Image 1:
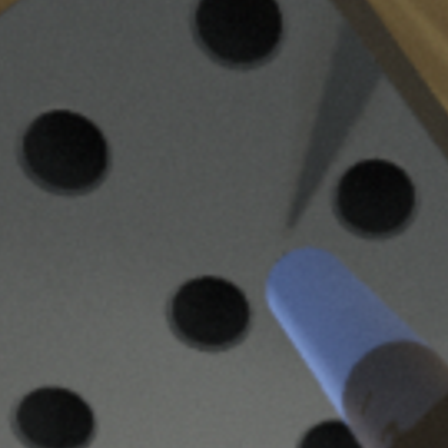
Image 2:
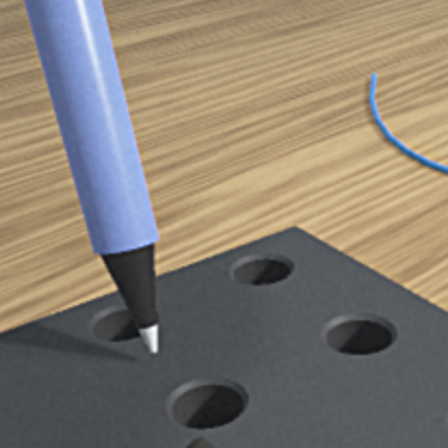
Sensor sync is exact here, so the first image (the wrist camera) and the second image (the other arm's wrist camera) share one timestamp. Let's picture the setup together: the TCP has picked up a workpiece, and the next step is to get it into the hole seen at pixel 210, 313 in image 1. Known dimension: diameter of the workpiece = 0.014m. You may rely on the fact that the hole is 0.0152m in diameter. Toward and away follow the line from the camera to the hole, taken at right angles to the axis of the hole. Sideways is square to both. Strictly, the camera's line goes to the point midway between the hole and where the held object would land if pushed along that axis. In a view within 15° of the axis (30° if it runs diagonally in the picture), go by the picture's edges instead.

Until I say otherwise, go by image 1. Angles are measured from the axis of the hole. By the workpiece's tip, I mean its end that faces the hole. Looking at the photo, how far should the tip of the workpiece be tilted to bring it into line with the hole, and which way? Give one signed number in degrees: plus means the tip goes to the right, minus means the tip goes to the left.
13°
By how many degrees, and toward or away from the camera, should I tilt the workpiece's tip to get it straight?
13 degrees, toward the camera.
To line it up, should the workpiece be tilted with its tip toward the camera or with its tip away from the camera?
Tilt it 13° with its tip toward the camera.
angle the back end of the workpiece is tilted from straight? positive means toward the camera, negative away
+13°
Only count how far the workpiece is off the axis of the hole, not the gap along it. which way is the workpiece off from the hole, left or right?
right
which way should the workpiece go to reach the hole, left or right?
left
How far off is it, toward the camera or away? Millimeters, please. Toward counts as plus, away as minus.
+17 mm
